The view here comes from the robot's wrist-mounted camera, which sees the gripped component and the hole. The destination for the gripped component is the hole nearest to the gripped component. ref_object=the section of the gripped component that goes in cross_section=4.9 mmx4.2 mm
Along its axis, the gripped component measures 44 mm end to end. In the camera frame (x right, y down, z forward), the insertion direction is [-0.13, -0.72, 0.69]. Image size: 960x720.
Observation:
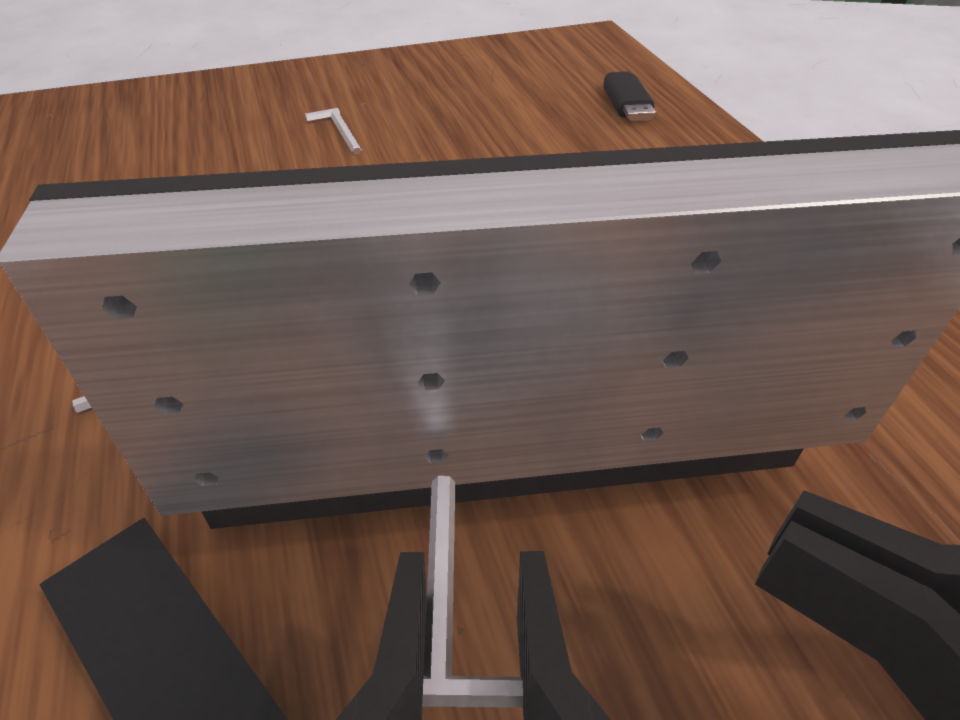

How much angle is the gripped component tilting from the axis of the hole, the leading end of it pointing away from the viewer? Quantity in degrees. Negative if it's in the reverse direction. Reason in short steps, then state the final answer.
Leading end at (443, 480)
30 mm back along its center line: (439, 624)
If it were straight, that would be at (458, 621)
The difference has a component of 1.9 px away from the viewer
At about 2.29 px/mm, that's 1.9 / 2.29 = 0.8 mm
Its back end leans asin(0.8 / 30) = 2° that way, so its leading end points toward the viewer
Answer: -2

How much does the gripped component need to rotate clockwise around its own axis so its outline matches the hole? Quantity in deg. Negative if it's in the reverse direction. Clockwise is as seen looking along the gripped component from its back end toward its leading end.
-4

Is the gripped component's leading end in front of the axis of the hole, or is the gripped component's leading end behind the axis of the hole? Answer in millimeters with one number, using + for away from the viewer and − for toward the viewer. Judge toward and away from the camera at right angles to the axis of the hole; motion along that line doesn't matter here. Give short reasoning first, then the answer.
Leading end at (443, 480), hole at (436, 456)
Gap along the axis ≈ 6.1 mm
Pushed straight in, it lands at (441, 456)
Its miss has a component of 1.0 px away from the viewer
Scale that way ≈ 2.73 px/mm
Offset = 1.0 / 2.73 = 0.4 mm
Answer: +0.4

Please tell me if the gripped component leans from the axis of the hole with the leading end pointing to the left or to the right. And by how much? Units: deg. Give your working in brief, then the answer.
Leading end at (443, 480)
30 mm back along its center line: (439, 624)
If it were straight, that would be at (458, 621)
The difference has a component of 19.7 px to the left
At about 5.6 px/mm, that's 19.7 / 5.6 = 3.5 mm
Its back end leans asin(3.5 / 30) = 7° that way, so its leading end points to the right
Answer: right, 7 degrees
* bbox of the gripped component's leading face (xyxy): [432, 474, 454, 485]
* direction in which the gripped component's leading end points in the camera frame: [-0.01, -0.74, 0.67]
